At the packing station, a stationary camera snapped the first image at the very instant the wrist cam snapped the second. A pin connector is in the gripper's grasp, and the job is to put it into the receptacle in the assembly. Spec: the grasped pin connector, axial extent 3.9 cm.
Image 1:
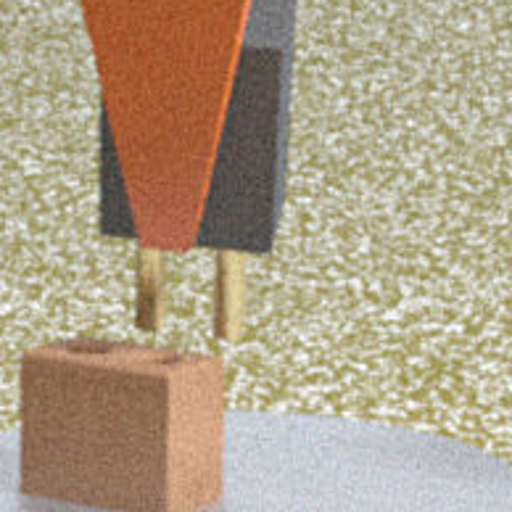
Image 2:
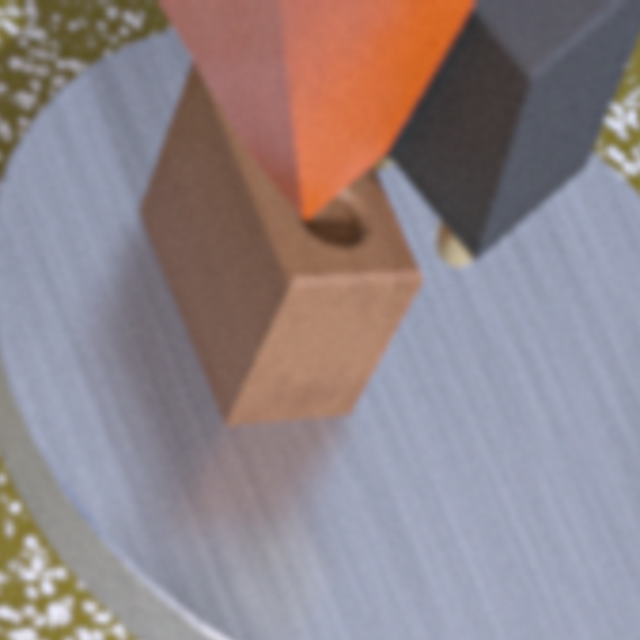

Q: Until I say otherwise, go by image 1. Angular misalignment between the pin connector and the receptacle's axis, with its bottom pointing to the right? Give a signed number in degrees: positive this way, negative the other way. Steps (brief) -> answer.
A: Bottom at (188, 327)
10 mm back along its center line: (191, 250)
If it were straight, that would be at (190, 230)
The difference has a component of 0.8 px to the right
At about 10.08 px/mm, that's 0.8 / 10.08 = 0.1 mm
Its rear end leans asin(0.1 / 10) = 1° that way, so its bottom points to the left
Answer: -1
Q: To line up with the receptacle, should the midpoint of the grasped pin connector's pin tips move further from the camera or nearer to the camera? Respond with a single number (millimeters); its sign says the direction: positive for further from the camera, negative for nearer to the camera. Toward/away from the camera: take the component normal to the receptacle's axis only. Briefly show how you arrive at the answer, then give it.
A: Image 1: bottom at (188, 327), receptacle at (121, 353)
Image 2: bottom at (417, 194), receptacle at (311, 164)
Let g be the gap along the axis, d the offset away from image 1's camera, and s the offset to the right in image 1
s ≈ 6.7 mm
In image 1 it looks 2.7 mm out along the axis: 0.98 g + 0.22 d = 2.7
In image 2 it looks 1.6 mm out along the axis: 0.74 g + 0.64 d - 0.19 s = 1.6
Solving: g = 2.4 mm, d = 1.8 mm
Answer: -1.8
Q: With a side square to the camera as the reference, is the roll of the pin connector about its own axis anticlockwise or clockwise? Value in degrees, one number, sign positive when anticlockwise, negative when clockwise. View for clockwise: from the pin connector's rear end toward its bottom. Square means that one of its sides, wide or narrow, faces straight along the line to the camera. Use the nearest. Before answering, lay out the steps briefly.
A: Across its bottom, its midline runs from (135, 320) to (242, 333)
Square to the camera, that would run from (134, 325) to (243, 328)
So it's rolled about 9° clockwise
Answer: -9
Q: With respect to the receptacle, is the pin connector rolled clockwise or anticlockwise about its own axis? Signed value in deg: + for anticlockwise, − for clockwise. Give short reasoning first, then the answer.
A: Across its bottom, its midline runs from (135, 320) to (242, 333)
Matched to the receptacle, that would run from (143, 307) to (234, 347)
So it's rolled about 24° anticlockwise
Answer: +24
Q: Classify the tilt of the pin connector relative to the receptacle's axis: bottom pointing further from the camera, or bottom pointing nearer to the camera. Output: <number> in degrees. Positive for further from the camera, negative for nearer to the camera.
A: +28
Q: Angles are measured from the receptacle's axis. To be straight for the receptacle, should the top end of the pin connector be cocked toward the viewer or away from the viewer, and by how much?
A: Away from the viewer, 28°
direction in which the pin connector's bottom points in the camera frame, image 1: [0.07, 0.73, 0.68]
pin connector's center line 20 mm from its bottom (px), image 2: (447, 57)
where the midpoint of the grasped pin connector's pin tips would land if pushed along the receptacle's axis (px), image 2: (404, 219)
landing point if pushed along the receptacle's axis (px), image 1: (188, 350)
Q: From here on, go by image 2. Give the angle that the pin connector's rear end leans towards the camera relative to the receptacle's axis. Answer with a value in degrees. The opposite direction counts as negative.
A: +28
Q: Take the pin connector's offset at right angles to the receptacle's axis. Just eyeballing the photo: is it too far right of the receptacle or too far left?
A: It's too far right.
